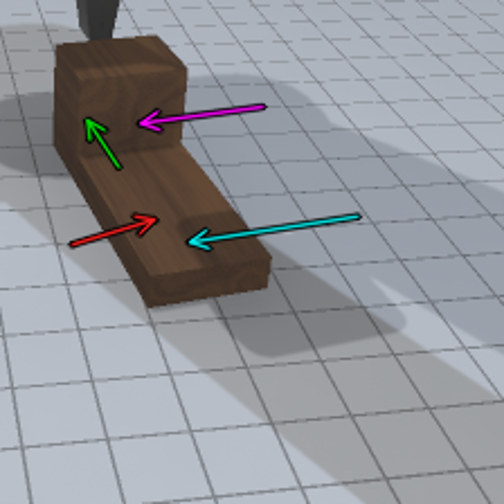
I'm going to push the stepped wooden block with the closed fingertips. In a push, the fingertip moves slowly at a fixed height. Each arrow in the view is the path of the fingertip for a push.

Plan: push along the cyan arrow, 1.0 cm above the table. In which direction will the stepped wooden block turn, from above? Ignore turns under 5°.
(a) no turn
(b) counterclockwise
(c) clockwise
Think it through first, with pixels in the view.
The push goes from [358, 216] to [190, 242].
In the view, it goes mostly left.
The center of mass is at [136, 150]. Projected to the push's height, it's at [135, 164].
The push's line passes below the center of mass.
Pushing left, below the center of mass, turns it clockwise.
Answer: c
